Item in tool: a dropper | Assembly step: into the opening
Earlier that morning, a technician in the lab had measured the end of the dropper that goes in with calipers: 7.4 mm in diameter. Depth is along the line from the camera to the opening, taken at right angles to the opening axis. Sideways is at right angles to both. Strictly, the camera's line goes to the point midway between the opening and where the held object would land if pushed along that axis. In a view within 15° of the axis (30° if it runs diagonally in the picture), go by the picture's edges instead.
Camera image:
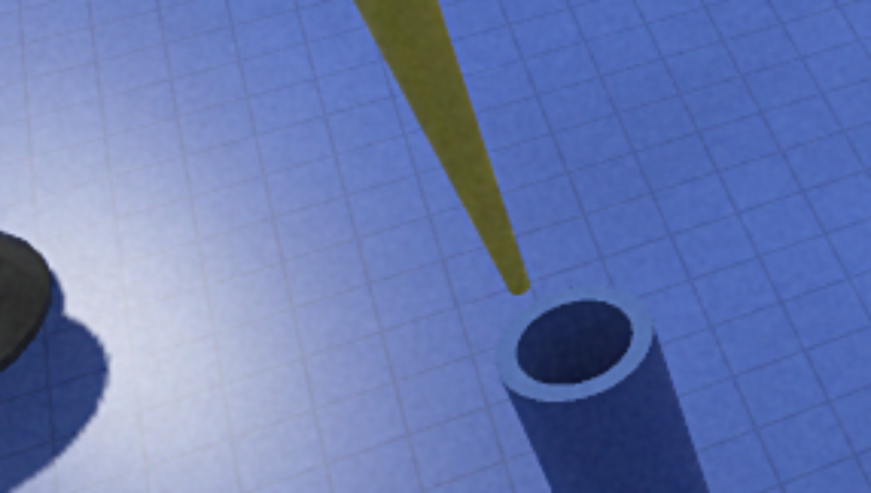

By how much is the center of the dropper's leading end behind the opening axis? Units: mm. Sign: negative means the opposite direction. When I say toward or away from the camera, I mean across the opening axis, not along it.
-1.9
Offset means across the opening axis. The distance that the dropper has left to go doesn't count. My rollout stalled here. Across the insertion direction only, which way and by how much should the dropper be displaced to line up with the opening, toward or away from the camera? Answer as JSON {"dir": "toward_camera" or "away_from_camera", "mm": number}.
{"dir": "away_from_camera", "mm": 1.9}
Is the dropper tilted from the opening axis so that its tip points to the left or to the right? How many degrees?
0.4° right
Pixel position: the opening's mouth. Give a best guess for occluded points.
(574, 341)
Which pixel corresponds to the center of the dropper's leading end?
(519, 287)
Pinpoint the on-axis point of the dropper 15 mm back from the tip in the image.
(452, 131)
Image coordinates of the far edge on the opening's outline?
(559, 305)
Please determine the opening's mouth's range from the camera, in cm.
13.4 cm
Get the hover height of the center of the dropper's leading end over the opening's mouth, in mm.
9.1
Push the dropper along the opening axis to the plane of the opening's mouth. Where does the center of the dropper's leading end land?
(553, 369)
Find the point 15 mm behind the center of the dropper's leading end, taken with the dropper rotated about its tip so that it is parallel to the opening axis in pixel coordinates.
(454, 130)
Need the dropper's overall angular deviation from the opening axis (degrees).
0.5
